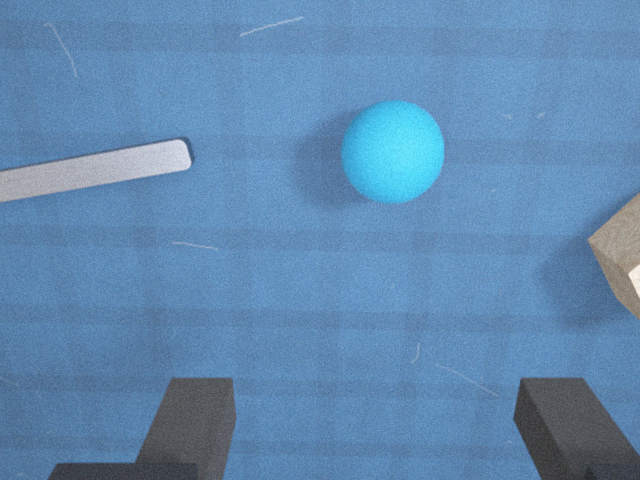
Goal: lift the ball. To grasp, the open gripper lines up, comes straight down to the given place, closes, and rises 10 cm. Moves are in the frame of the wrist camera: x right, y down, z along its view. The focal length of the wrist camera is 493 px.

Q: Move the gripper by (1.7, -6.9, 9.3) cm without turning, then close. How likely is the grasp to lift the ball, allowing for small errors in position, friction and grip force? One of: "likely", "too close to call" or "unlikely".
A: likely

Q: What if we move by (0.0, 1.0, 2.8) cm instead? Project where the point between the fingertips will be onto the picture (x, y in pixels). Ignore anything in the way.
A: (363, 399)

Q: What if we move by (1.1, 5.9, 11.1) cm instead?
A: (371, 448)

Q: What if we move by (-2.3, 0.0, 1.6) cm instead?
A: (277, 376)

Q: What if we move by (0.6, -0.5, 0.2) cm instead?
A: (399, 372)
